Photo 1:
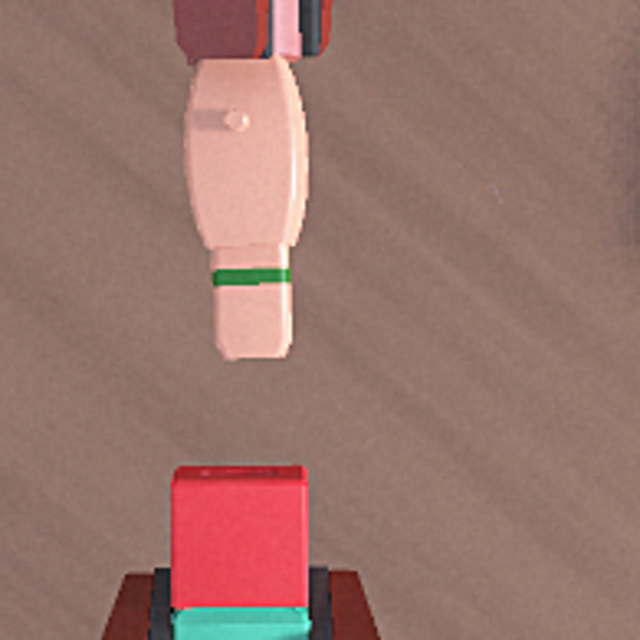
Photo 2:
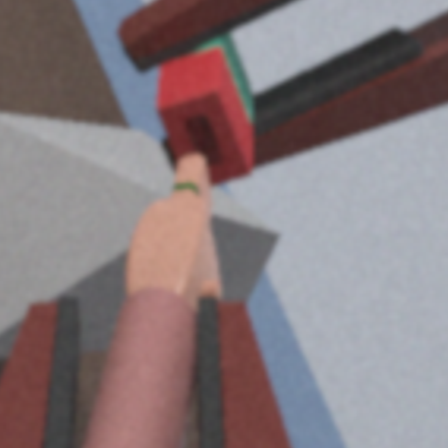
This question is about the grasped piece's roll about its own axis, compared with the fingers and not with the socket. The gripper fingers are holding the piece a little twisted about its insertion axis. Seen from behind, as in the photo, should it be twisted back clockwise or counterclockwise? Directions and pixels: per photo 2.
Clockwise
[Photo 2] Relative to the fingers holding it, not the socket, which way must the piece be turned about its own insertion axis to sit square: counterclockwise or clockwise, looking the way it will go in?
Clockwise
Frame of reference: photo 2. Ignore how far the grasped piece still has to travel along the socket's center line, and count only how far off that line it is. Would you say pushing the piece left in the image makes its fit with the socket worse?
Yes
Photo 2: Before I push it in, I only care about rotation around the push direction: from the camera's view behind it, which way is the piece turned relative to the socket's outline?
Clockwise
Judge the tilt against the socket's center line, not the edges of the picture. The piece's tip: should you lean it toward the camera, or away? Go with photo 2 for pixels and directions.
away
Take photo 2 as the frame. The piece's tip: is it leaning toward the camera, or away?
toward
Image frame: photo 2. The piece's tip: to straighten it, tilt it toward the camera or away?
Away, by 4°.
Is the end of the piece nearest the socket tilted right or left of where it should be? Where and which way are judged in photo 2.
right
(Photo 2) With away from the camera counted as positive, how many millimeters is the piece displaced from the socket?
-1 mm
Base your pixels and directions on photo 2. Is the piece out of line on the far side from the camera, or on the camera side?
On the camera side, 1 mm.
